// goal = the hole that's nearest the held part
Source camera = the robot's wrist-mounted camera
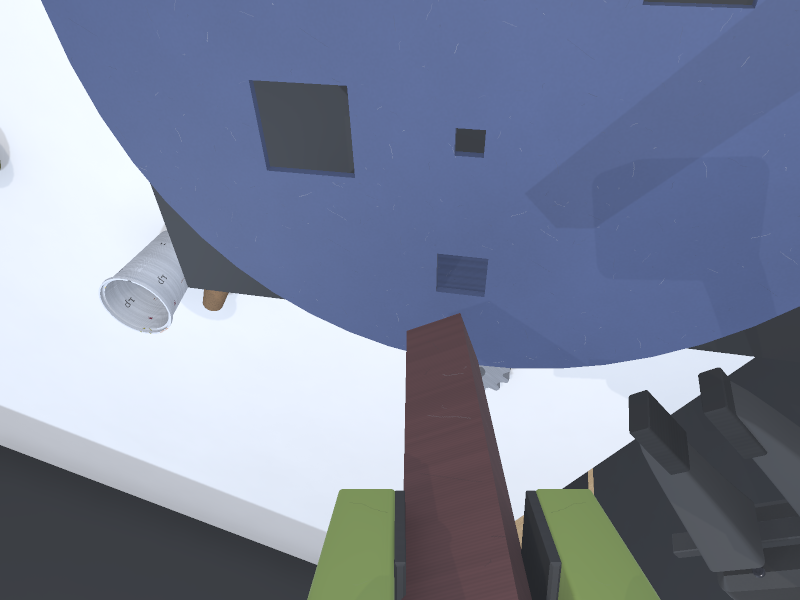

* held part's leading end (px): [442, 345]
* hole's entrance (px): [461, 275]
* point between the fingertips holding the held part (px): [463, 530]
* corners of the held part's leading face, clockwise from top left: [406, 330], [460, 312], [477, 360], [425, 377]
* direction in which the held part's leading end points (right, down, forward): [0.02, -0.37, 0.93]
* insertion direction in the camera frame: [0.20, -0.67, 0.72]
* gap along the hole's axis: 32.9 mm
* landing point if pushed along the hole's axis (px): [456, 274]
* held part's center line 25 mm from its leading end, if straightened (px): [428, 415]
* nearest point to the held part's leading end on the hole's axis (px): [447, 347]

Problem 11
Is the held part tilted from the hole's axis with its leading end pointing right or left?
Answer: left

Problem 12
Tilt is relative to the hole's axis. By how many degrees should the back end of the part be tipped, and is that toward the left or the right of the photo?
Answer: 8°, toward the left.

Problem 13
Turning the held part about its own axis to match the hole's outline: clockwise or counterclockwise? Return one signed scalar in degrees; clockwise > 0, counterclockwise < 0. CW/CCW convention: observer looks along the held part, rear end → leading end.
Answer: 22

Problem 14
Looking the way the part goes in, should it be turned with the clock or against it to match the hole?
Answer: With it

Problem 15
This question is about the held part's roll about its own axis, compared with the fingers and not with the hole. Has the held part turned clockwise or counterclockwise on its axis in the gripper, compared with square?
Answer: counterclockwise

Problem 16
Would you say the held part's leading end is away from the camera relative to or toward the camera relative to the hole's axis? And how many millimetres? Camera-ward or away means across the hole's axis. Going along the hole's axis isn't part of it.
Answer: 0.3 mm toward

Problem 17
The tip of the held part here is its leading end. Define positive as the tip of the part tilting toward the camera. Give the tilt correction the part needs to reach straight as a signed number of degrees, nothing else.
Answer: 22
